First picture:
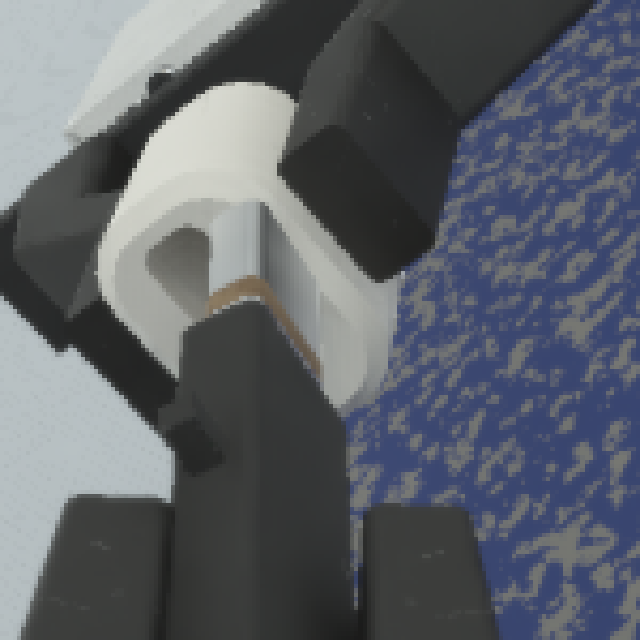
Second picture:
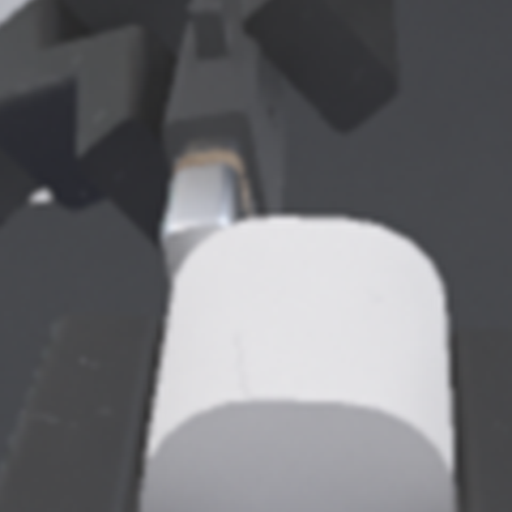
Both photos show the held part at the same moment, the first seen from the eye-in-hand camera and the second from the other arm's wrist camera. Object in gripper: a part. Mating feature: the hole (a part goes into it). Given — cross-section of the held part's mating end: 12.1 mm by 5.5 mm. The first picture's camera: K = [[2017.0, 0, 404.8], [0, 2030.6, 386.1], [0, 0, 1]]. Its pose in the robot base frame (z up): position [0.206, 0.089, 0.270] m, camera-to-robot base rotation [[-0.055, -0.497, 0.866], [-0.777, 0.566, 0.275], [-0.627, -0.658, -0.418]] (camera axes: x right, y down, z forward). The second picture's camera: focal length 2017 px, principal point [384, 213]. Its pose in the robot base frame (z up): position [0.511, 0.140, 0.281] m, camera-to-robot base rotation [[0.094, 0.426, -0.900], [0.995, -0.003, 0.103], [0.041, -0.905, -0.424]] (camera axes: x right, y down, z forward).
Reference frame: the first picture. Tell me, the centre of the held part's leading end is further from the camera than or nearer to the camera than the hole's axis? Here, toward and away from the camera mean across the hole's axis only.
Nearer

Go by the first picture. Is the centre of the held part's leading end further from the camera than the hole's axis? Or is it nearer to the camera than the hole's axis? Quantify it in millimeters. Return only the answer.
6.9 mm nearer

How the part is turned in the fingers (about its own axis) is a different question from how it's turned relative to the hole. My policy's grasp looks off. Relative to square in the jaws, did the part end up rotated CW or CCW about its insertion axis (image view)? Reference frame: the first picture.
CCW

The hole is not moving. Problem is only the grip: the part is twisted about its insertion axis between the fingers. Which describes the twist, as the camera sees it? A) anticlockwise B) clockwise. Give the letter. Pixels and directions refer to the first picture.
A

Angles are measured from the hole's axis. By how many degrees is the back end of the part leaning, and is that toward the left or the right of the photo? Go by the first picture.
9°, toward the right.

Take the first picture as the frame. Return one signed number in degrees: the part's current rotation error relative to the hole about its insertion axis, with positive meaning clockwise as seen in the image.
11

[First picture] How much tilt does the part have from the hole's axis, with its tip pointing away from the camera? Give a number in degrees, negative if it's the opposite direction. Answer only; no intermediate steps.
-5

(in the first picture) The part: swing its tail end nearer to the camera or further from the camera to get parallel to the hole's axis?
Nearer
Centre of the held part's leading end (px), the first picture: [266, 254]
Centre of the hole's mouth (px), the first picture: [212, 291]
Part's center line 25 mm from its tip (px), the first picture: [265, 418]
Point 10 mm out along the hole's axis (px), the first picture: [195, 340]
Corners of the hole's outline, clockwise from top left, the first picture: [135, 259], [191, 217], [287, 322], [231, 362]
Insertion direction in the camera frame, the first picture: [0.07, -0.49, 0.87]
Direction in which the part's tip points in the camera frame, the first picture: [-0.05, -0.59, 0.81]
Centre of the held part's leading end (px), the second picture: [208, 294]
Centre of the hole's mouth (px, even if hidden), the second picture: [309, 326]
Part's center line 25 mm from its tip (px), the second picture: [223, 185]
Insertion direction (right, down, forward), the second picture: [0.00, 0.50, -0.87]
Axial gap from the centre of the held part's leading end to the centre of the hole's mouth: 2.9 mm
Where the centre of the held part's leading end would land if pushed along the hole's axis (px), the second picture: [206, 315]
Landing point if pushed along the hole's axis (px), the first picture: [270, 240]
